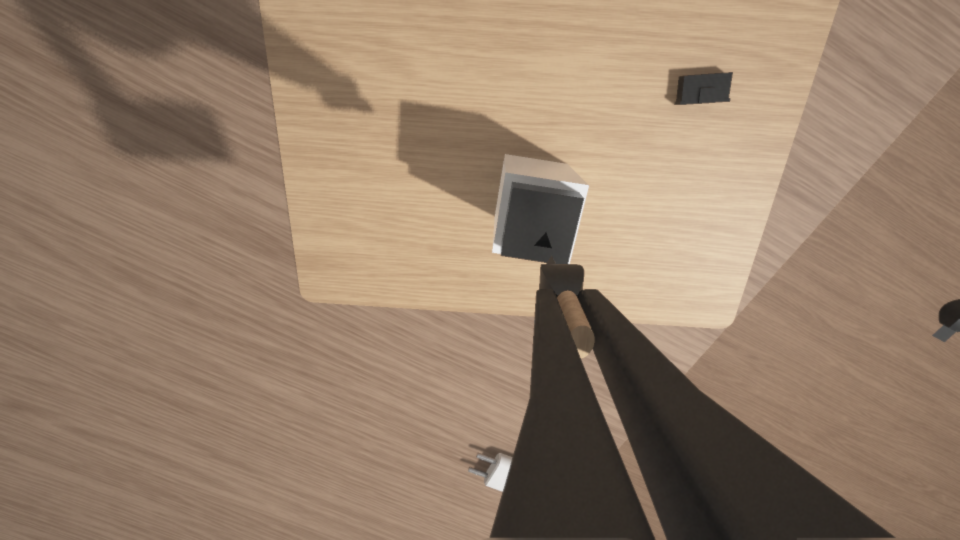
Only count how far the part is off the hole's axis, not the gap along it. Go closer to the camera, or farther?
Farther.

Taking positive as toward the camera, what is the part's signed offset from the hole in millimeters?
+4.0 mm

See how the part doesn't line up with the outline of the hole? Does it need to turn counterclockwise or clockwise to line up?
clockwise

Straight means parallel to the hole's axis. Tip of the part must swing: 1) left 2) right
2

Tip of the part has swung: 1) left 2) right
1

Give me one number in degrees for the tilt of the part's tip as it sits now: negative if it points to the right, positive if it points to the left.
+2.3°
